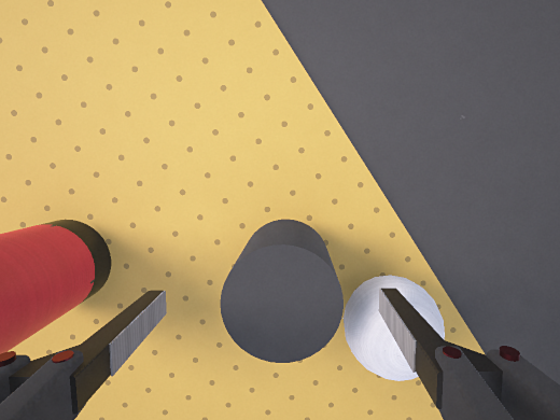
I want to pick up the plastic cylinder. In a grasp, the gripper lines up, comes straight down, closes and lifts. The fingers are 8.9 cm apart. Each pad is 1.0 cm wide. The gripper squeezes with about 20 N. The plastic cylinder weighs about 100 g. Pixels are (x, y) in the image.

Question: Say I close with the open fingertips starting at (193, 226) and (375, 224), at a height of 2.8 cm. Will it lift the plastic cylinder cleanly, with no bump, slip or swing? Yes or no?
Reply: No
